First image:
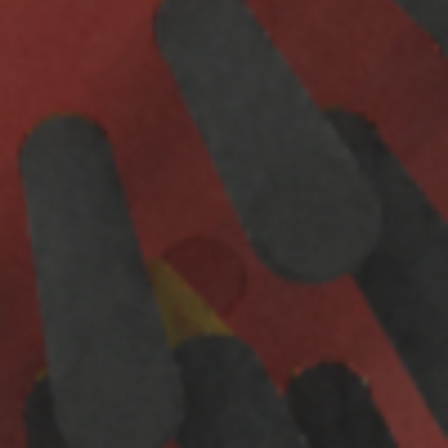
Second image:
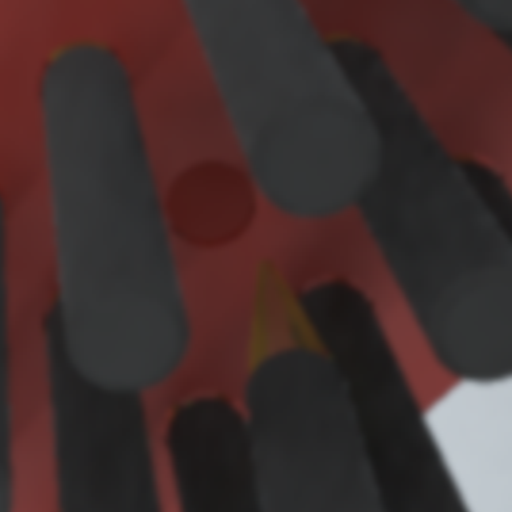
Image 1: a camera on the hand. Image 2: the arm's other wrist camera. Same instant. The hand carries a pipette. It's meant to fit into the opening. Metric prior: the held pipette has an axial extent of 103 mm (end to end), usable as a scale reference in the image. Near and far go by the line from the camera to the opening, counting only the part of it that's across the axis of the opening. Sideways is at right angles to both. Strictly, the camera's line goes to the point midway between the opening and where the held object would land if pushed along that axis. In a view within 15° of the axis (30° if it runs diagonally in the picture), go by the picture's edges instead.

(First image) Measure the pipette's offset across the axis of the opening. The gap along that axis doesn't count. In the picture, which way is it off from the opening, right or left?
left
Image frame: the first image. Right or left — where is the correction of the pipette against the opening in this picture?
Right
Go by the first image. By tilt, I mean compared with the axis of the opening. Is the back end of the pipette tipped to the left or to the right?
right
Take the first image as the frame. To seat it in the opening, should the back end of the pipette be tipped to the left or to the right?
left
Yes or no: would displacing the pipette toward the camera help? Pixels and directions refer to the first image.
No
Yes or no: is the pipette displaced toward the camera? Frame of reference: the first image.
Yes
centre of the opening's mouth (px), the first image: [197, 281]
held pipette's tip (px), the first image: [155, 265]
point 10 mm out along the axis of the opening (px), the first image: [209, 313]
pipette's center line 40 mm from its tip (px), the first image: [224, 411]
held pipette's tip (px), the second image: [266, 266]
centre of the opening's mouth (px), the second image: [210, 204]
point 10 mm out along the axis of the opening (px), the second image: [220, 235]
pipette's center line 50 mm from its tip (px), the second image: [313, 475]
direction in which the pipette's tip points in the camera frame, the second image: [0.06, -0.40, 0.92]
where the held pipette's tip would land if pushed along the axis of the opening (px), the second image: [256, 241]
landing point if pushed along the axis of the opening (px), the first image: [148, 242]
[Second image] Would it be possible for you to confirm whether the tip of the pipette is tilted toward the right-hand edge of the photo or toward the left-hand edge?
It is tilted toward the right-hand edge.
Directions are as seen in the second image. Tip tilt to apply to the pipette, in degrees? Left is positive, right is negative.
+3°
